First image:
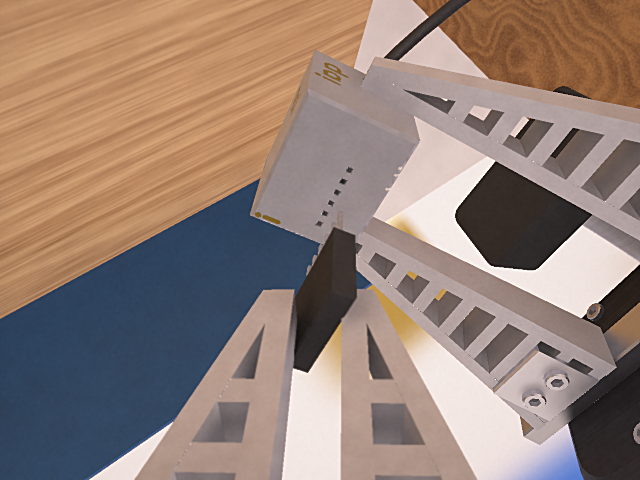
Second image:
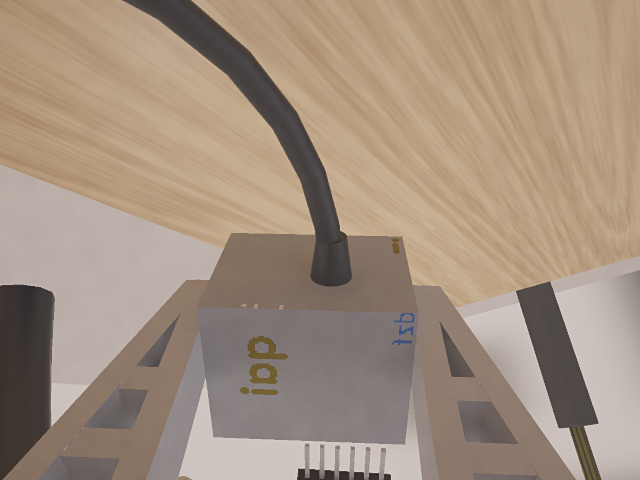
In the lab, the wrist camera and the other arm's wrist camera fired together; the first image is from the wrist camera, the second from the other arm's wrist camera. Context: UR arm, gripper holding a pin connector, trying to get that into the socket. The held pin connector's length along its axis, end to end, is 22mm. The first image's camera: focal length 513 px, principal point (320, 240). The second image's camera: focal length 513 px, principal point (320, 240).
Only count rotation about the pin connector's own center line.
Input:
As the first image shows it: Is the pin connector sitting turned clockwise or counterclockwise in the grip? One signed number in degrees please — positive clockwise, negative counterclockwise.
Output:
+26

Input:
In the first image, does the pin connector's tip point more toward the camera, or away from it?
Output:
Away

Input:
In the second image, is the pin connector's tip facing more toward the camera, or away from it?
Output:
Toward
